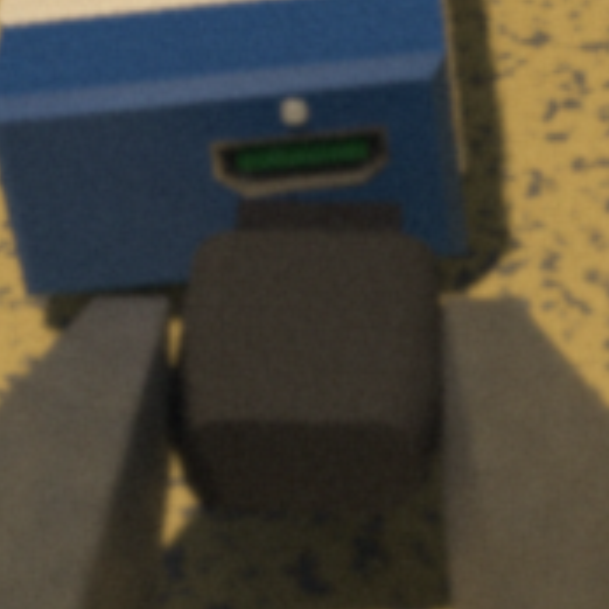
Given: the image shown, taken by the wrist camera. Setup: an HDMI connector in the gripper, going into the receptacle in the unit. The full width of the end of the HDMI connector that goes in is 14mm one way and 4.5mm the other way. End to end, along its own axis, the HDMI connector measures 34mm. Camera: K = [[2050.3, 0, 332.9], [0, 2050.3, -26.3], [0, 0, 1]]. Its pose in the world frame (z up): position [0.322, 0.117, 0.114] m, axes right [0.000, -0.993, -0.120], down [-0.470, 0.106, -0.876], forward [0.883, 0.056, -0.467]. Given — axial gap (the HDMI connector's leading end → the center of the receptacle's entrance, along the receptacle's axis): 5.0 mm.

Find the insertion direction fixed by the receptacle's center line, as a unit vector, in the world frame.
[1.00, 0.00, 0.00]

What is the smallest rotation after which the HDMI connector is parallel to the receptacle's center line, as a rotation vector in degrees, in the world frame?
[0, -5, 1]

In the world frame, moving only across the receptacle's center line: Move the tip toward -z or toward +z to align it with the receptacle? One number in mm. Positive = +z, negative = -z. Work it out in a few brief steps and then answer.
Move to the right ≈ -1.7 mm, along [0.00, -0.99, -0.14]
Move further from the camera ≈ -2.8 mm, along [0.00, 0.14, -0.99]
z: -1.7 × -0.14 + -2.8 × -0.99 = 3.0 mm
Answer: 3.0

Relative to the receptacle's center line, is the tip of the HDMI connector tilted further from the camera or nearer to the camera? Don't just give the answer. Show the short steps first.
If it were straight, the HDMI connector would be seen about 35° from end-on
It's seen about 30° from end-on
Its rear end leans 35 - 30 = 5° nearer to the camera, so its tip points further from the camera
Answer: further

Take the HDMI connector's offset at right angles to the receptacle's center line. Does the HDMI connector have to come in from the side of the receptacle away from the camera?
Yes

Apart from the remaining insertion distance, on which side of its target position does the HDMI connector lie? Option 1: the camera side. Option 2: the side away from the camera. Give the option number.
2

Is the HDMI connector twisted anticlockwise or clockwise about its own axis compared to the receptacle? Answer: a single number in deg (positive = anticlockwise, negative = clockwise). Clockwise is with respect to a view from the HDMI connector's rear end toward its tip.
-7

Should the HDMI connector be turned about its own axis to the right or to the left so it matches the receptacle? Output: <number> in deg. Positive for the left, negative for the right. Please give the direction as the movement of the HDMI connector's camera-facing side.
7

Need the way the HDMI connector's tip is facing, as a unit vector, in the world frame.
[1.00, -0.02, -0.09]

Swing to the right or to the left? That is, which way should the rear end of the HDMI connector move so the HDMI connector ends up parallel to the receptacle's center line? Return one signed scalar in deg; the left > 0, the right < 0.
-2

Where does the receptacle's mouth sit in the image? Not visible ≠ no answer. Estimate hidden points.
(302, 162)

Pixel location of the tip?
(320, 222)

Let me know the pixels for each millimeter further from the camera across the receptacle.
9.7

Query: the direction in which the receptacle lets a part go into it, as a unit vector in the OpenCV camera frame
[0.00, -0.47, 0.88]

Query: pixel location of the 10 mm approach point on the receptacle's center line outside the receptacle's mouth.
(300, 228)

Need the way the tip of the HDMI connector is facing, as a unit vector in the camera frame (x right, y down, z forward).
[0.04, -0.39, 0.92]

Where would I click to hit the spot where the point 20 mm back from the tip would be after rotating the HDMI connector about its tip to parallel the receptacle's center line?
(319, 372)

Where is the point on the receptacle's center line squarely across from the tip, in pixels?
(301, 194)

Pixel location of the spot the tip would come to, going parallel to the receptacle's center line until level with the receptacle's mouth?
(321, 189)
